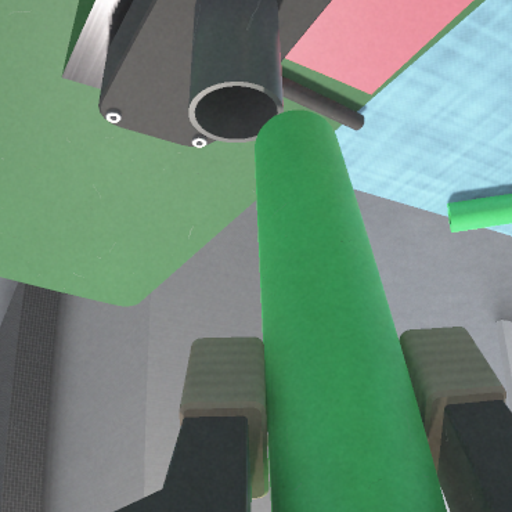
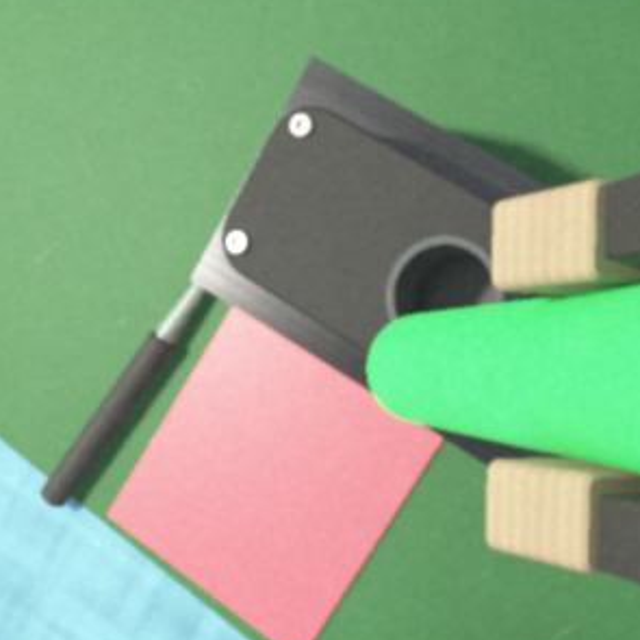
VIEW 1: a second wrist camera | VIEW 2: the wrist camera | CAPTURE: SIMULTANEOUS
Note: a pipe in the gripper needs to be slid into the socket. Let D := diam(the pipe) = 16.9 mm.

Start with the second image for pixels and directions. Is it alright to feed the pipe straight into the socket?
Not yet. Tilt the pipe's rear end 29° left, pivoting on its tip. Shift the pipe 2 mm right and 12 mm up in the image. Then slide it straight in.
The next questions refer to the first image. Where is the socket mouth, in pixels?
(236, 113)
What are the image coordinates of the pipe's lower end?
(296, 149)
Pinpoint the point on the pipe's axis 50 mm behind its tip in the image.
(322, 299)
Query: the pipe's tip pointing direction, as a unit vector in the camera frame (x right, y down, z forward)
[-0.05, -0.49, 0.87]
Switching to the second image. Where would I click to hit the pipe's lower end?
(420, 368)
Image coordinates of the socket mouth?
(443, 296)
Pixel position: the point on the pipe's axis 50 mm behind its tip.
(537, 374)
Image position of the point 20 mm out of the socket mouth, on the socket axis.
(415, 285)
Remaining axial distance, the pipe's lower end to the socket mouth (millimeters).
8 mm
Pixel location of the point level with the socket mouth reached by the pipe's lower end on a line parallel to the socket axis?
(431, 369)
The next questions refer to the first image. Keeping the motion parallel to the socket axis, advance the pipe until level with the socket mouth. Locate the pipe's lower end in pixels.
(294, 117)
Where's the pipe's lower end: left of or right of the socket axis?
right
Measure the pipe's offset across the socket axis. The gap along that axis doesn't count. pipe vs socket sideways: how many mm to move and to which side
12 mm, left
